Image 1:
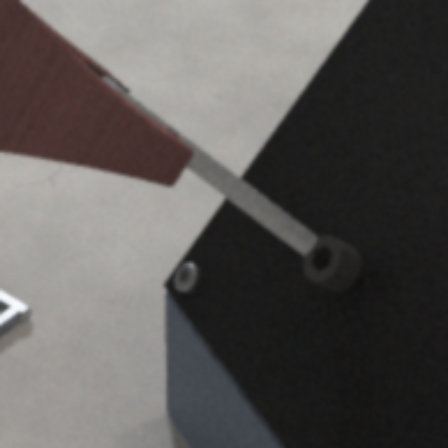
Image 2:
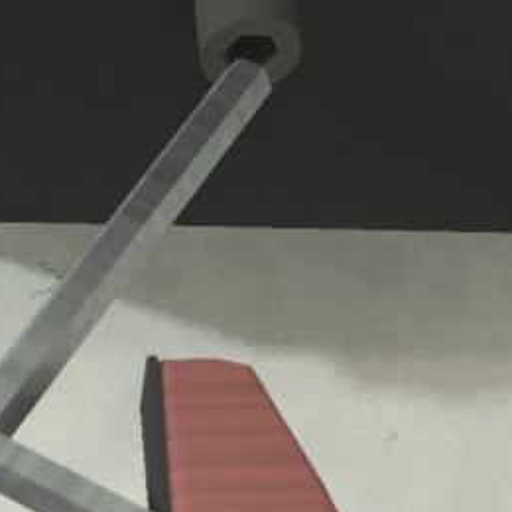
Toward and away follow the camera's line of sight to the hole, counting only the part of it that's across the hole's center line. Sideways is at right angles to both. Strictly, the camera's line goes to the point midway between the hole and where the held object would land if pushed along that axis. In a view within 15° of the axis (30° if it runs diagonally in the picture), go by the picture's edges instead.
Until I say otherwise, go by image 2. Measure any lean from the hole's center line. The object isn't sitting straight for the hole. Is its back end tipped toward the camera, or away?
Toward

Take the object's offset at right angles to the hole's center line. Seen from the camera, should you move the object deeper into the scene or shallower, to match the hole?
Deeper

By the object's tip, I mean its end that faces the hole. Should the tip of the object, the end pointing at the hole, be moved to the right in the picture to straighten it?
No

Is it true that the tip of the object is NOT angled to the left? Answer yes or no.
yes

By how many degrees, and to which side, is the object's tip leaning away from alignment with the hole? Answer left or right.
31.5 degrees, right
